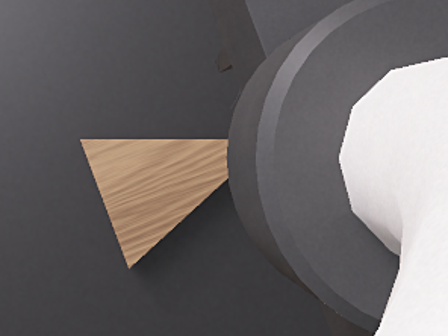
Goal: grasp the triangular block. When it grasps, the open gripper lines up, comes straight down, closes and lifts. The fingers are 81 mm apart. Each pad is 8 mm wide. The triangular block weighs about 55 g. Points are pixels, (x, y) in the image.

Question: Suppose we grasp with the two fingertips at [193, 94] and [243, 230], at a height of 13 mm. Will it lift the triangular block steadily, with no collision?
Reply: Yes.
